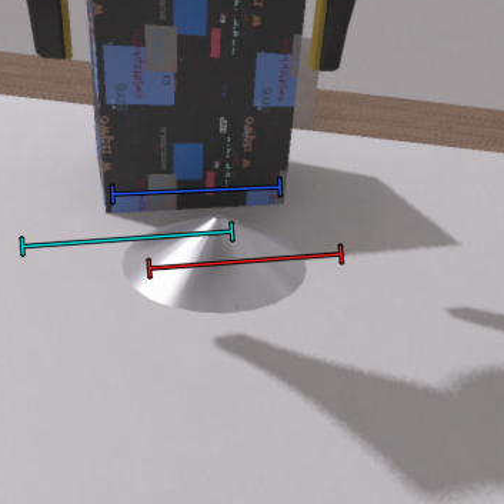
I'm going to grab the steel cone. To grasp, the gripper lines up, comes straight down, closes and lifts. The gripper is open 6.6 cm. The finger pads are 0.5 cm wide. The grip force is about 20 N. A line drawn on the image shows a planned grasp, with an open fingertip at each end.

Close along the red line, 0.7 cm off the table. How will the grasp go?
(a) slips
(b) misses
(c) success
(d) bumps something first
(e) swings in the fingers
a
